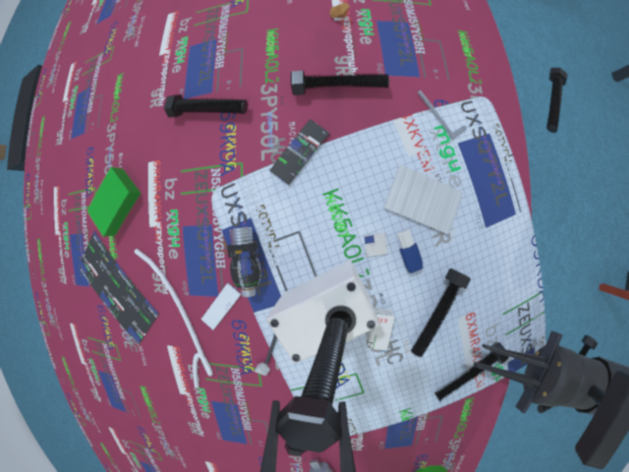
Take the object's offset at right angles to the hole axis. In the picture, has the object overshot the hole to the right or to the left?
It has overshot to the left.
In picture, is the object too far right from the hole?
No
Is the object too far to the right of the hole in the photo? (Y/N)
N
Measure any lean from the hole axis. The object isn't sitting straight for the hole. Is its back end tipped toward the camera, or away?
Away
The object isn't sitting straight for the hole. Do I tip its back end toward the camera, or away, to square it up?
Toward
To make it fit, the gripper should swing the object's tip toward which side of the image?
Left
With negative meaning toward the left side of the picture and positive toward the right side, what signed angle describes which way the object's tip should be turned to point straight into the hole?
-6.9°
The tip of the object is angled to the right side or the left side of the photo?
It is angled to the right side.
